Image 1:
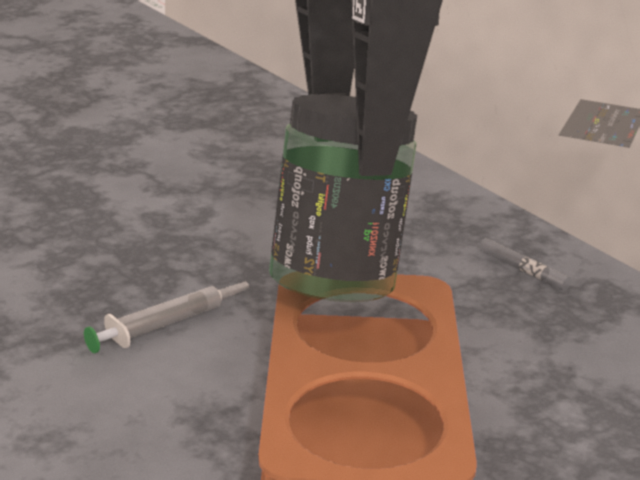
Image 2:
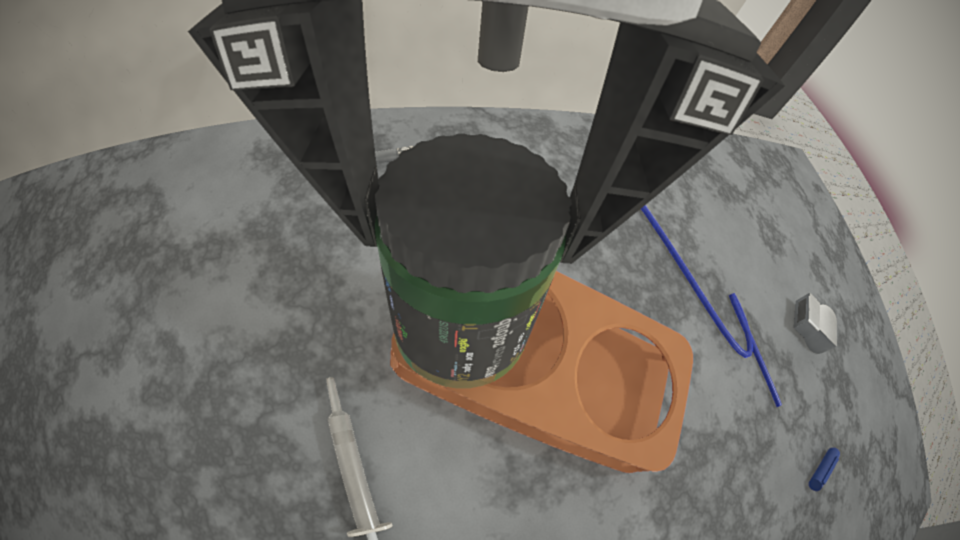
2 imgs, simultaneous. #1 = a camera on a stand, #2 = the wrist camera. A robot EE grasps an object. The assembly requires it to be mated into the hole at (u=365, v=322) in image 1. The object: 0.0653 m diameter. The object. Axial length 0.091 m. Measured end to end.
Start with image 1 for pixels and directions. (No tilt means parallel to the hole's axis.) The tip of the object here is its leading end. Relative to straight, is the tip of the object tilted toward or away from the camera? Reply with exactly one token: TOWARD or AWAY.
TOWARD
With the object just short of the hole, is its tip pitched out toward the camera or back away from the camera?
Out toward the camera
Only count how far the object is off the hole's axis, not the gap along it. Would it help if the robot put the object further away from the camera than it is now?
No
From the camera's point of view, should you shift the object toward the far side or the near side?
The near side
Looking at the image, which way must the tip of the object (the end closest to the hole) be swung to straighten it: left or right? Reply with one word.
right
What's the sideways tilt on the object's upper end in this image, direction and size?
Right, 5°
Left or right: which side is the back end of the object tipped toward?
Right
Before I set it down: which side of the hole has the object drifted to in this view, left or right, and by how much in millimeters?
Left, 18 millimeters
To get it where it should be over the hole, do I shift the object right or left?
right
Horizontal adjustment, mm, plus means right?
18 mm
